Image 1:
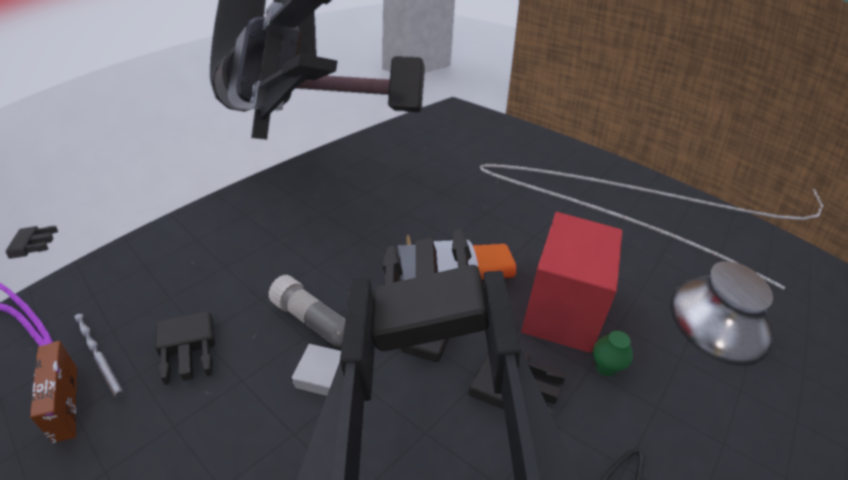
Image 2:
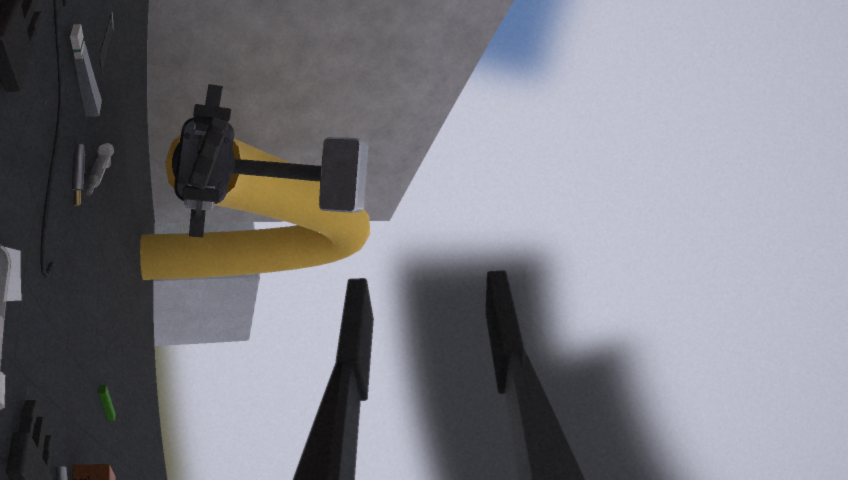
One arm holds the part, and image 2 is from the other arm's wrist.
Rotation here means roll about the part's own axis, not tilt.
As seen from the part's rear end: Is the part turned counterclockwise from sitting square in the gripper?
yes
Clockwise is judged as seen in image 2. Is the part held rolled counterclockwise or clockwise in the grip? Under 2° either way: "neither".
clockwise
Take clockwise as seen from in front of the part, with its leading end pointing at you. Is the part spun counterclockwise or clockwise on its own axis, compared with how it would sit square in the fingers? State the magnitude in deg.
clockwise, 13°
